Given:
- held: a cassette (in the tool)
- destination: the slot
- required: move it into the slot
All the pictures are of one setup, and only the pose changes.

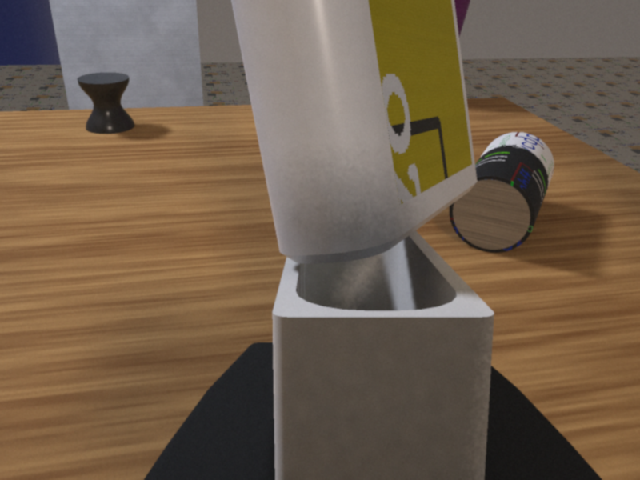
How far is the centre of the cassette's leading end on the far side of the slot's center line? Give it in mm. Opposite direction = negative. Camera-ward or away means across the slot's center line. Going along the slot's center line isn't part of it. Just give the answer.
9
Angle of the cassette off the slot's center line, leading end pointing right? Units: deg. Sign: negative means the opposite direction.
10
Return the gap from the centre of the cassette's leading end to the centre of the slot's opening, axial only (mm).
4 mm

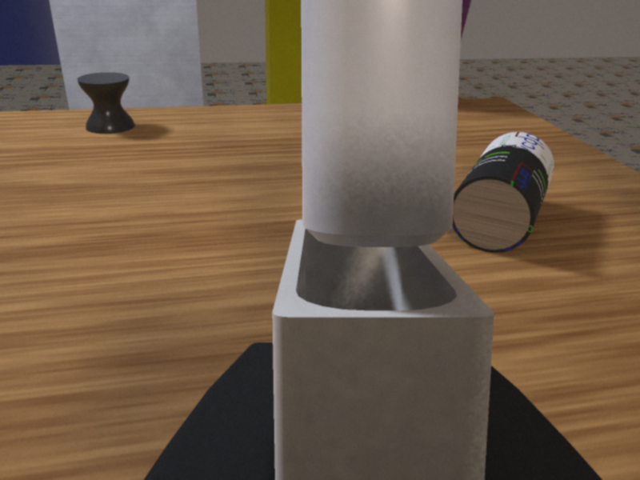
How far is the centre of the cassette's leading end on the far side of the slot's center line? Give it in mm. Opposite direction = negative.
0
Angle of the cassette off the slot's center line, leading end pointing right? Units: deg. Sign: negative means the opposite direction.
0
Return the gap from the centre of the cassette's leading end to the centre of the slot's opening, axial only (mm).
6 mm

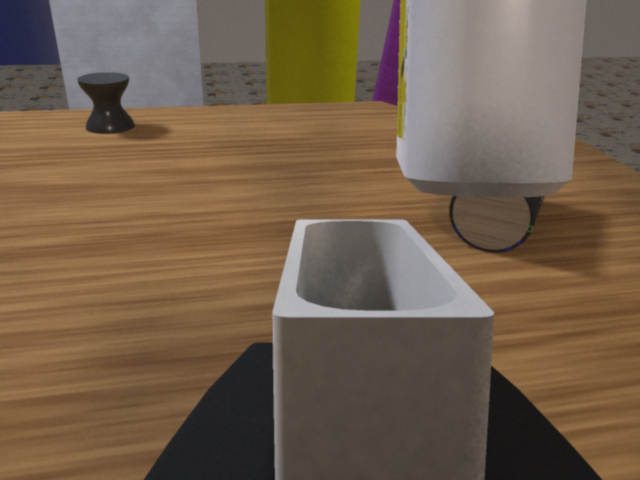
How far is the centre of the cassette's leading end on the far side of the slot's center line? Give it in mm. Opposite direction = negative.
-2
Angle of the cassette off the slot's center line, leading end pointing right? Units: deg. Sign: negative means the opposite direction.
0
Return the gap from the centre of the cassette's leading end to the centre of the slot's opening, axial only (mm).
11 mm

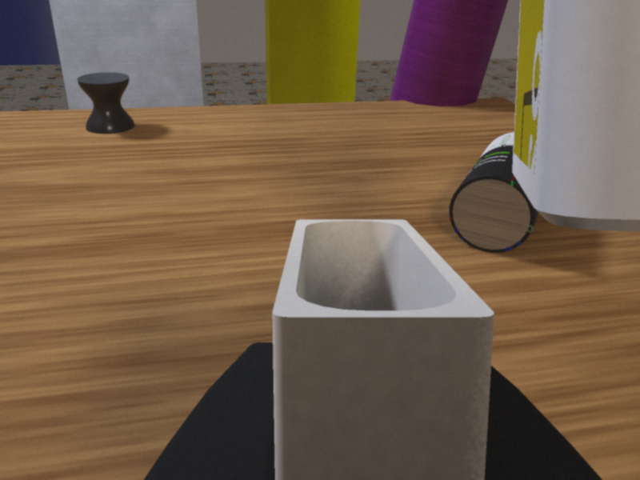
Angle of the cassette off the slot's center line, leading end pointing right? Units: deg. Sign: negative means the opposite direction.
1
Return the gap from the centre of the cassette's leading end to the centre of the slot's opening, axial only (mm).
8 mm

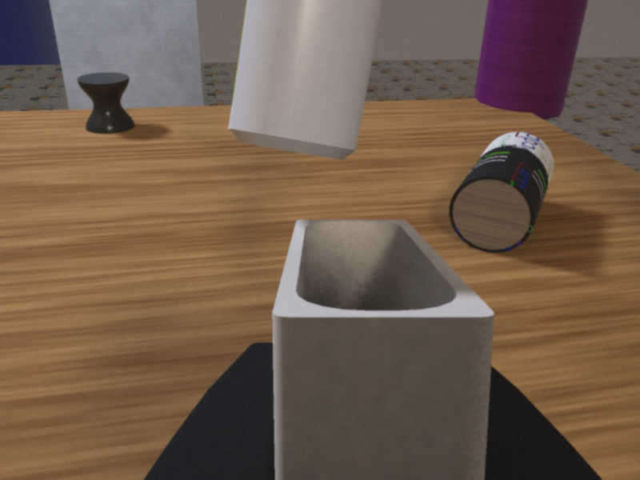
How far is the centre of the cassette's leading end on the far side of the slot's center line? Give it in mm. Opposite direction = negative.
11
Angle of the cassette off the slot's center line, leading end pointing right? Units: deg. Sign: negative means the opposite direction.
-10
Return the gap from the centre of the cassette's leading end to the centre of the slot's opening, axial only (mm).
15 mm

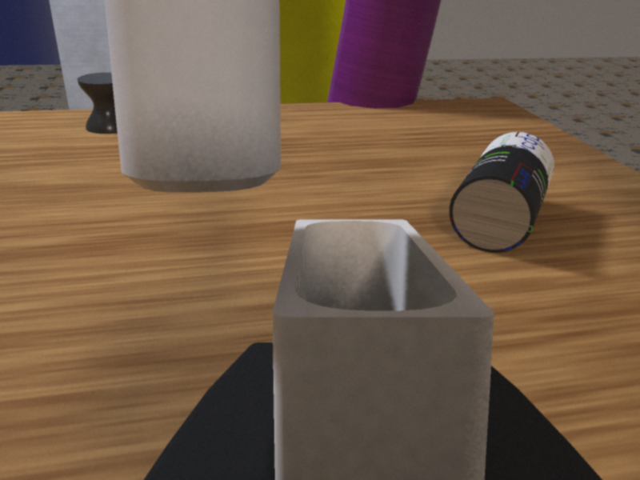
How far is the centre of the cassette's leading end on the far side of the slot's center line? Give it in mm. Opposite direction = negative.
-1
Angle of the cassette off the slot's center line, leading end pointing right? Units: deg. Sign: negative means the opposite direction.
0
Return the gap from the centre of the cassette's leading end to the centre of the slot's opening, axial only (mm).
15 mm

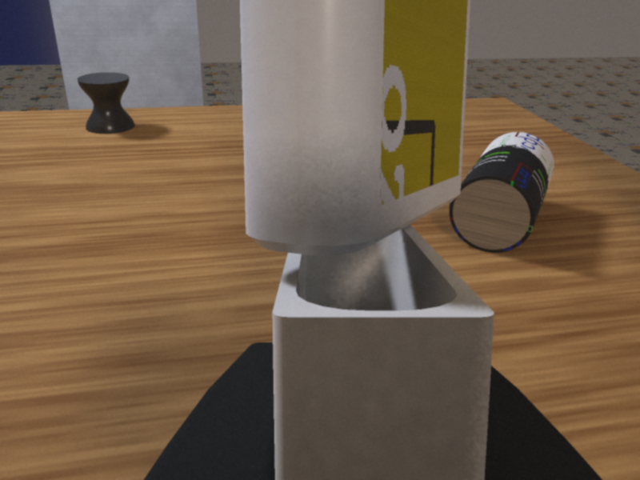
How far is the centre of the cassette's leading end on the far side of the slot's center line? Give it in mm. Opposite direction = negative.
4
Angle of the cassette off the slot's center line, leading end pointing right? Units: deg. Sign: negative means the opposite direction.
0
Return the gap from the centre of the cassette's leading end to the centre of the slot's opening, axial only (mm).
4 mm

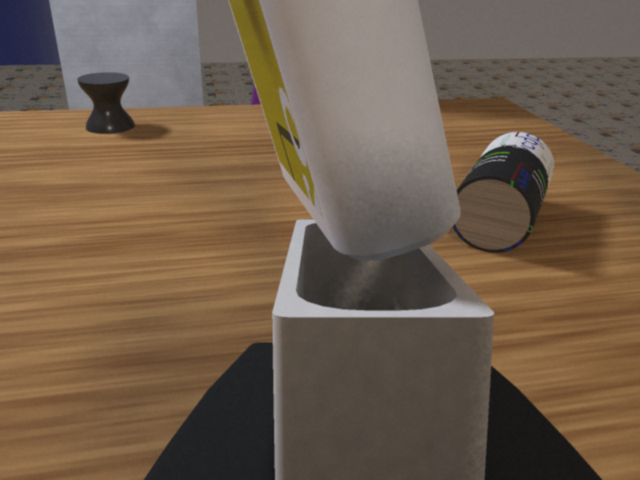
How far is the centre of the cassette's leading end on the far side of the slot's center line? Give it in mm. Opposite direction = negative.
8
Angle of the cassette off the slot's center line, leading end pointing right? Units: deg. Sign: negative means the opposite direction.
15
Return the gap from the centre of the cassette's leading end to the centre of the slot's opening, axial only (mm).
7 mm
